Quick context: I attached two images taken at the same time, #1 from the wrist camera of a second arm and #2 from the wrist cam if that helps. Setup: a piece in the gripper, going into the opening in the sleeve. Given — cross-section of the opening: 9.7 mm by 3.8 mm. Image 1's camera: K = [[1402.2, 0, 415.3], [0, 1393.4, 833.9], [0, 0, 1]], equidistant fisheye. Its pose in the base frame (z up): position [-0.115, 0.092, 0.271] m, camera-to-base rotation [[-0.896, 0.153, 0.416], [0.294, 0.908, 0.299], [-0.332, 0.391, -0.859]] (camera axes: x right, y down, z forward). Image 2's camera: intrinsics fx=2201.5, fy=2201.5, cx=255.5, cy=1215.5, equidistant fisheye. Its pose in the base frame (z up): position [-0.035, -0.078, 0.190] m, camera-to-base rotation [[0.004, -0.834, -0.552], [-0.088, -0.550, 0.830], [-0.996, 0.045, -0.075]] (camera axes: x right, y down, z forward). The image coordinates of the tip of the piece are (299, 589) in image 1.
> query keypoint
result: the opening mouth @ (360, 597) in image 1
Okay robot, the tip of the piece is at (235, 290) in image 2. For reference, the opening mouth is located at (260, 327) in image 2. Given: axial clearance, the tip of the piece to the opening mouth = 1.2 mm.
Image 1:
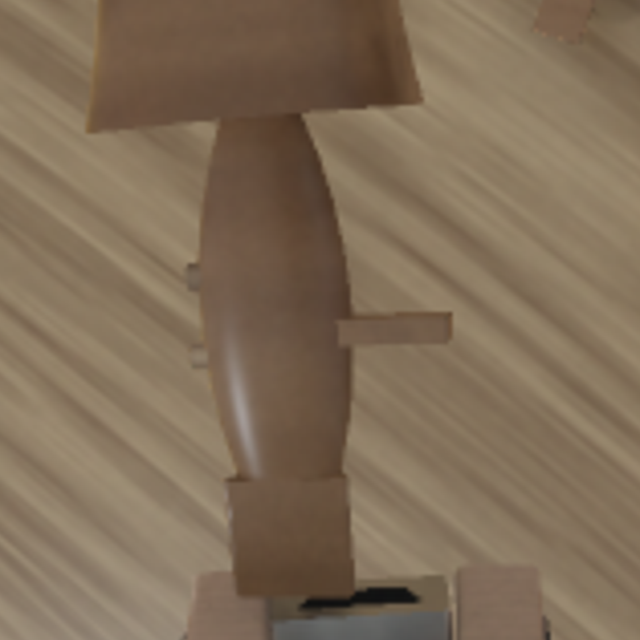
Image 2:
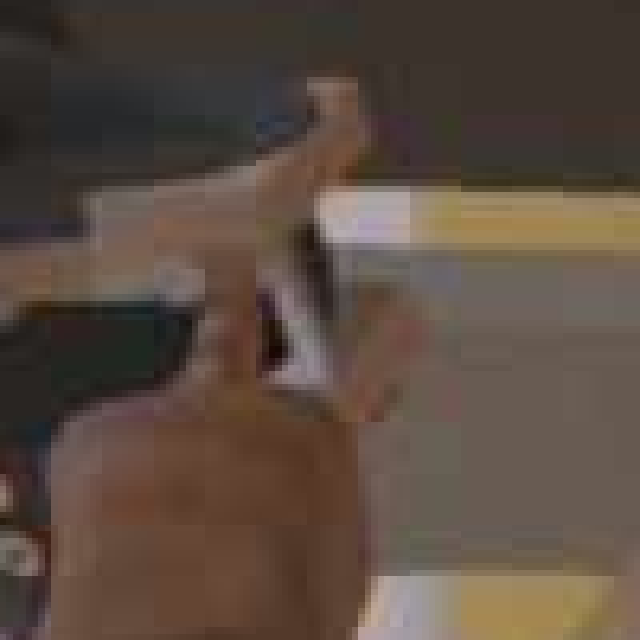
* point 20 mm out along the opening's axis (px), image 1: (342, 345)
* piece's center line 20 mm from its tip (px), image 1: (277, 335)
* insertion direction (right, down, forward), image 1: [0.05, 0.86, 0.51]
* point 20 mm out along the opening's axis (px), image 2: (251, 448)
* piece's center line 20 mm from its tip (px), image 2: (224, 408)
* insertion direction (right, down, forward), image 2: [0.04, -0.77, 0.63]
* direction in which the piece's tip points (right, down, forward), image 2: [0.04, -0.77, 0.63]
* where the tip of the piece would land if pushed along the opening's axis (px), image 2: (236, 283)
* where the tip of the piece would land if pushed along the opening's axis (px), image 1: (300, 603)

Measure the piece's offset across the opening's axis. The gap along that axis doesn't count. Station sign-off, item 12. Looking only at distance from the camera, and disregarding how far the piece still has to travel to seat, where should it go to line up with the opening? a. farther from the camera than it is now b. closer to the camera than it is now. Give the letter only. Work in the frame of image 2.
a

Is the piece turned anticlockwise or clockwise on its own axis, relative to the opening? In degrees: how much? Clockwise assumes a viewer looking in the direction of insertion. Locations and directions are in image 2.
10 deg clockwise

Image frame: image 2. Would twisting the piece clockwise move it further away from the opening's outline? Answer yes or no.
Yes
